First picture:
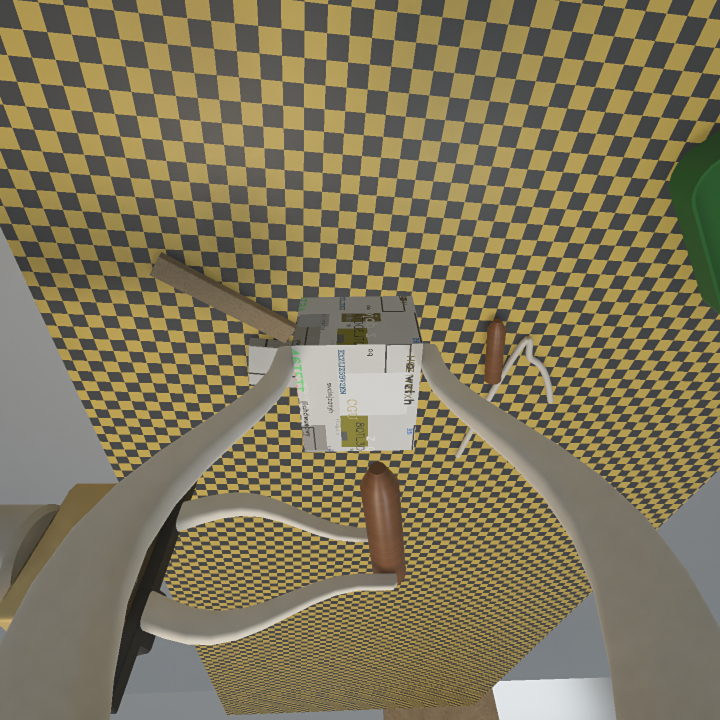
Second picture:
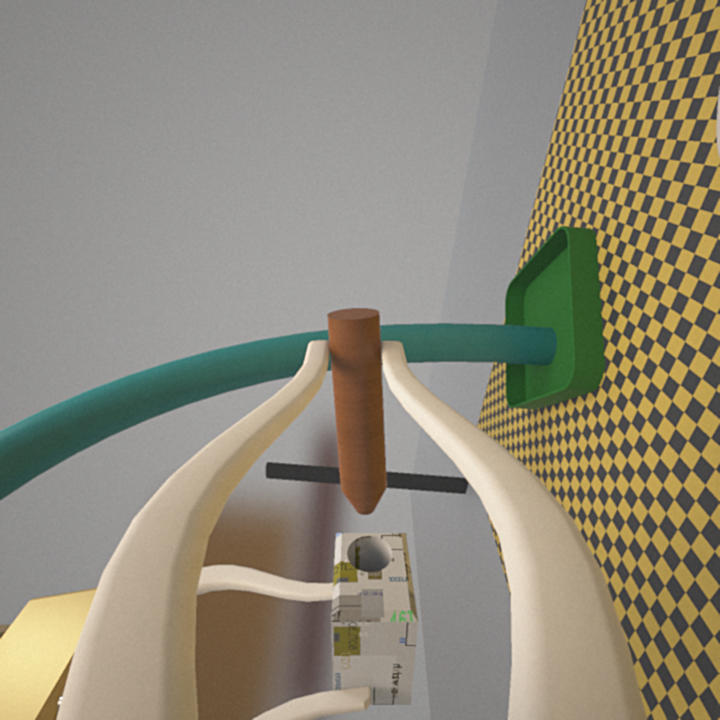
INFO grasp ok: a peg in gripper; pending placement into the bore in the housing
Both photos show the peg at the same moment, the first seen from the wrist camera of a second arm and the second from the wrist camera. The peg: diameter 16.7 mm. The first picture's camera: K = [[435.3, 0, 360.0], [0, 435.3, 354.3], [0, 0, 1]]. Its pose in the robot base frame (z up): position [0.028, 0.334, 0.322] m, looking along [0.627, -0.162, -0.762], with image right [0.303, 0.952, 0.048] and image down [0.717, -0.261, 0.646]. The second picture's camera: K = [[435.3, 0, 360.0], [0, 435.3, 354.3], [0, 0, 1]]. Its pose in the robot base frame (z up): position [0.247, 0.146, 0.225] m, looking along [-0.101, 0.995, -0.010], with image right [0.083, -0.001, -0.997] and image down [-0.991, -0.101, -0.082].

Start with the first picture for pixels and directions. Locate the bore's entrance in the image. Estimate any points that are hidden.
(376, 427)
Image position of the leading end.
(377, 468)
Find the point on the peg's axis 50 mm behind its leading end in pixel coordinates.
(386, 542)
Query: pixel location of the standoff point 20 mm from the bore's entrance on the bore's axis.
(375, 462)
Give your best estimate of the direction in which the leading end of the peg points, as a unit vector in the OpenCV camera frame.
[-0.10, -0.84, -0.54]
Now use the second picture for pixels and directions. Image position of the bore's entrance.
(369, 553)
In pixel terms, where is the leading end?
(365, 508)
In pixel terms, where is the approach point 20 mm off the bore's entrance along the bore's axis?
(370, 513)
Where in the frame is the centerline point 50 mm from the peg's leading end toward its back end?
(357, 382)
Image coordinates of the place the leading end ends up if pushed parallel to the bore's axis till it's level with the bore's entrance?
(364, 551)
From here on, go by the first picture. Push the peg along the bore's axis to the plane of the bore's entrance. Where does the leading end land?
(378, 431)
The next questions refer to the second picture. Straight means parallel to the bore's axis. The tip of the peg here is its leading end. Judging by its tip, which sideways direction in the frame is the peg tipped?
Right
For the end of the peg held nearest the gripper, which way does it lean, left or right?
left
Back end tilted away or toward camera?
away
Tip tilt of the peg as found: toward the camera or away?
As found, the tip is tilted 5° toward the camera.
